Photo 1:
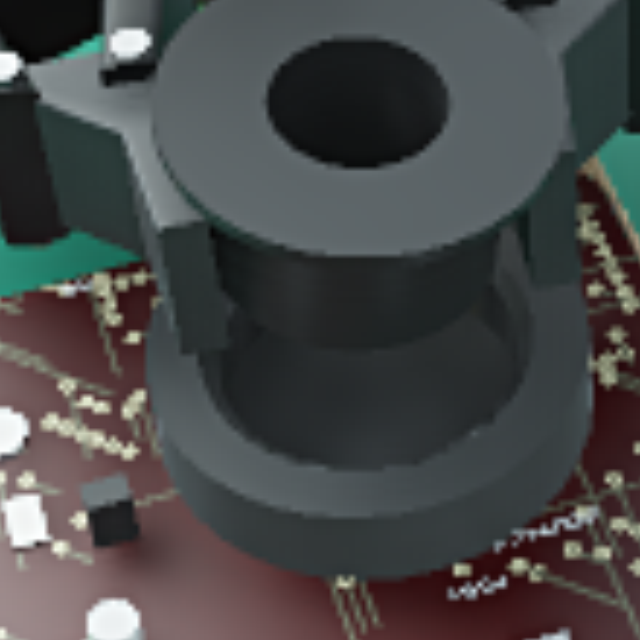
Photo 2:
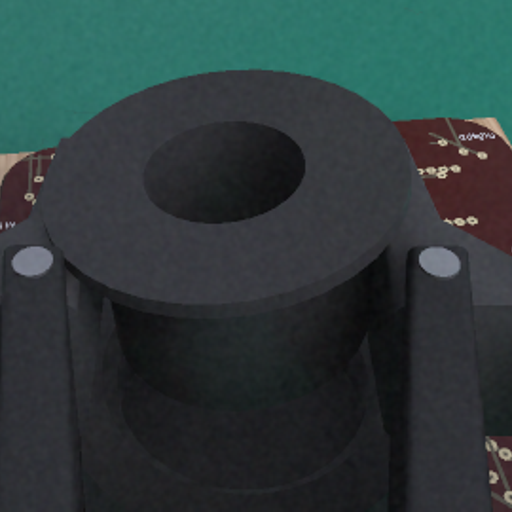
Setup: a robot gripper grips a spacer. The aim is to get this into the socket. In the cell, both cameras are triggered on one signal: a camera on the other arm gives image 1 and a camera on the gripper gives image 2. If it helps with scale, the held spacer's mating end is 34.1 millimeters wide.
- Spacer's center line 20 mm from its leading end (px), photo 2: (226, 186)
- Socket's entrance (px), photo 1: (365, 339)
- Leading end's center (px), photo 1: (351, 238)
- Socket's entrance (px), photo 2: (242, 364)
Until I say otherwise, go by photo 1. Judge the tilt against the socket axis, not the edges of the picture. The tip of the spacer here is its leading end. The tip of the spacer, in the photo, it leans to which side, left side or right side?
left
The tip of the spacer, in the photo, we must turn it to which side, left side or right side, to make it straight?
right
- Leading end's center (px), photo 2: (242, 306)
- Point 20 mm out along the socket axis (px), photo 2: (243, 260)
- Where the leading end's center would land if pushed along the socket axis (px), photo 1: (362, 321)
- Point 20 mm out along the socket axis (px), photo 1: (350, 225)
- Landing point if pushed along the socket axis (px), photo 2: (241, 381)
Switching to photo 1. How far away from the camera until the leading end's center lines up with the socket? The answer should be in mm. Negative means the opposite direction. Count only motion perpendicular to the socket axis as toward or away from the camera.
-3.0
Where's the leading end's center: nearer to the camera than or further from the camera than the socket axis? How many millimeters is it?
Further, 3.0 mm
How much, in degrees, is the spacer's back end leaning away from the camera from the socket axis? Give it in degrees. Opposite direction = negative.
-2
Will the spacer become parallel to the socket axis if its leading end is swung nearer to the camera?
Yes
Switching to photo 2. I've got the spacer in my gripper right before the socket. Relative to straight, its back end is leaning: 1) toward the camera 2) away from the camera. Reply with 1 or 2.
2
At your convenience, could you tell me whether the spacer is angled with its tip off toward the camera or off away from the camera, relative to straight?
Toward
